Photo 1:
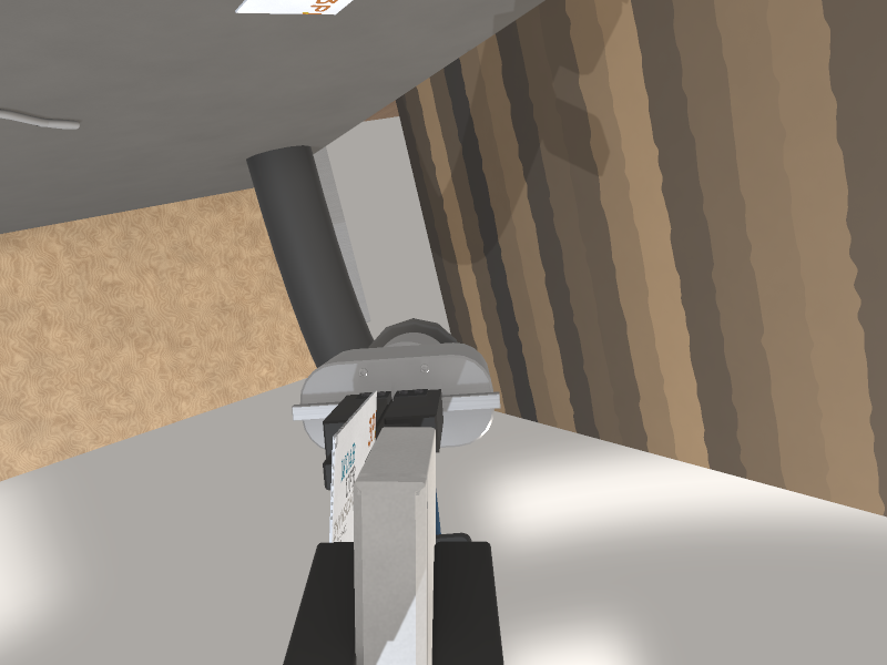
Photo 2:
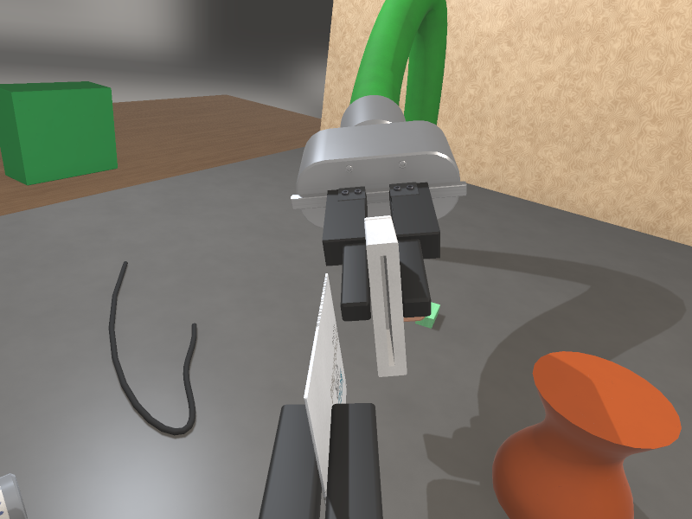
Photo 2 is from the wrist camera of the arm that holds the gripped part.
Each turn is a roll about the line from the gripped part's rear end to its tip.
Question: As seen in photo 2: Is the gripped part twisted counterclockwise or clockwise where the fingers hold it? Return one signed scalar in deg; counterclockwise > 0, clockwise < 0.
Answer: 6
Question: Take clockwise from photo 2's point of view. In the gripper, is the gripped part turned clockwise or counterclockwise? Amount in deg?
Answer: 6 degrees counterclockwise
